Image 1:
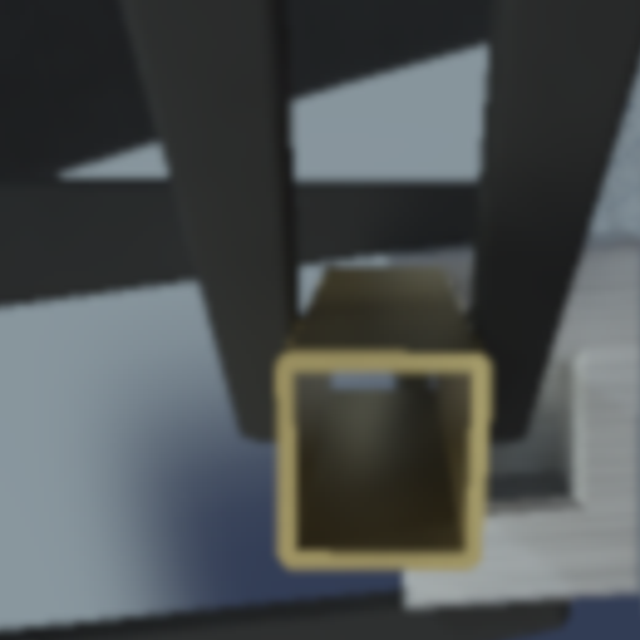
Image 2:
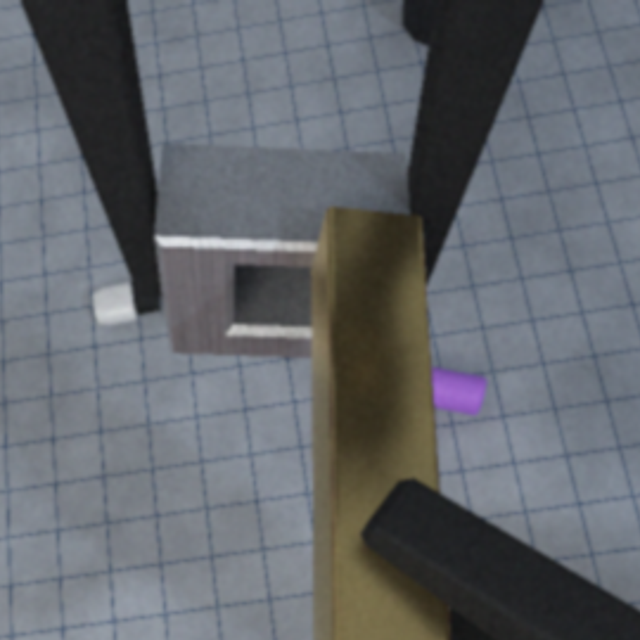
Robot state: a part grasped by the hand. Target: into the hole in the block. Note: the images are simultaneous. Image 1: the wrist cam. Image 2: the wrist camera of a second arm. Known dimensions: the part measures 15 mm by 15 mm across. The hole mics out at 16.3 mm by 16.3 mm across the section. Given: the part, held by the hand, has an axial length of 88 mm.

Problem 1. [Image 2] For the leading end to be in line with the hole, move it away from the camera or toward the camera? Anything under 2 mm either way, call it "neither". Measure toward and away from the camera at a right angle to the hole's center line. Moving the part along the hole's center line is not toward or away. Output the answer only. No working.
Away
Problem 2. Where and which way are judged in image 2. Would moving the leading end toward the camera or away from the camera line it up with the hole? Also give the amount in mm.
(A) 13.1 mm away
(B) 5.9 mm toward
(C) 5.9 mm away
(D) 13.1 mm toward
A
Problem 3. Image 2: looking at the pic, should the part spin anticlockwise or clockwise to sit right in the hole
anticlockwise
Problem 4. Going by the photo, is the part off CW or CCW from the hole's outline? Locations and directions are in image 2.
It's off 5° CW.
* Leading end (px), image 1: [384, 333]
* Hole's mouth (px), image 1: [509, 436]
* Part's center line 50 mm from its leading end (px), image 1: [383, 391]
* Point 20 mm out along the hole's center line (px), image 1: [521, 465]
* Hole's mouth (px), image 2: [278, 303]
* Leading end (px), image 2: [363, 246]
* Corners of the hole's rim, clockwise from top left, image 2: [232, 269], [328, 273], [318, 333], [232, 330]
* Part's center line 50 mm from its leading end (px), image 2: [374, 532]
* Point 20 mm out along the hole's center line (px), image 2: [277, 400]
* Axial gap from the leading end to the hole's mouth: 0.2 mm
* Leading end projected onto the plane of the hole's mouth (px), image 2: [363, 246]
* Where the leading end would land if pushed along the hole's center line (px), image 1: [384, 333]
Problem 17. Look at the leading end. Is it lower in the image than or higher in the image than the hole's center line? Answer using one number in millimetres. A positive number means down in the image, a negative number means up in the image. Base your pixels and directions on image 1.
-11.9
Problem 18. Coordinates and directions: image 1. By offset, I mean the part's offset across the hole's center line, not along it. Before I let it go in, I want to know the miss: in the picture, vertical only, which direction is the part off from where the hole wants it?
Up
